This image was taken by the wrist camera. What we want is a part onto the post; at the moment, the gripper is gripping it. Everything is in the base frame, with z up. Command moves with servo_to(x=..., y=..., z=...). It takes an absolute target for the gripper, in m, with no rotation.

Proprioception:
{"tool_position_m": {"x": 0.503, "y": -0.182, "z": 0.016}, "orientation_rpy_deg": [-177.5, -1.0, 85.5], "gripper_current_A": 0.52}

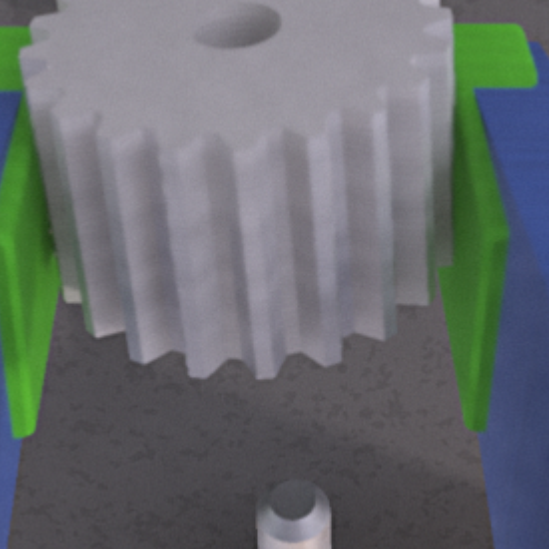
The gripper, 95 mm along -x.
servo_to(x=0.408, y=-0.182, z=0.016)
